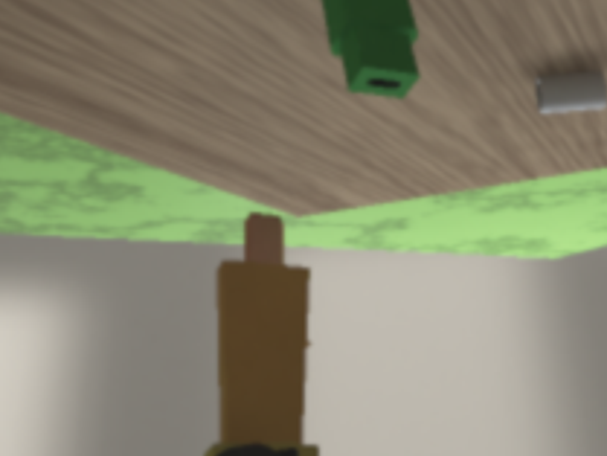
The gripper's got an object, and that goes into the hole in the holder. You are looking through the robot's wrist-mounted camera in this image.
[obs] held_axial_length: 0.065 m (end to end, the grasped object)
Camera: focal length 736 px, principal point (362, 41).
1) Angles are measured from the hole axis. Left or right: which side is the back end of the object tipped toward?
Left
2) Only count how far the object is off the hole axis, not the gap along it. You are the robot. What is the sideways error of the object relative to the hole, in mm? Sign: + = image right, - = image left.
-25.3 mm
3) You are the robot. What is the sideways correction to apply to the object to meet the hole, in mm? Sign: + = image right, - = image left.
+25.3 mm
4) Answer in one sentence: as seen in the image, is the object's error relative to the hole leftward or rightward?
Its error is leftward.
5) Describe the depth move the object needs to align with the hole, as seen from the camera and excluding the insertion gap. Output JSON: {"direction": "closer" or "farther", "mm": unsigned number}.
{"direction": "farther", "mm": 5.4}
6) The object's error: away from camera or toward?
Toward the camera.
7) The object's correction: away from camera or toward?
Away from the camera.
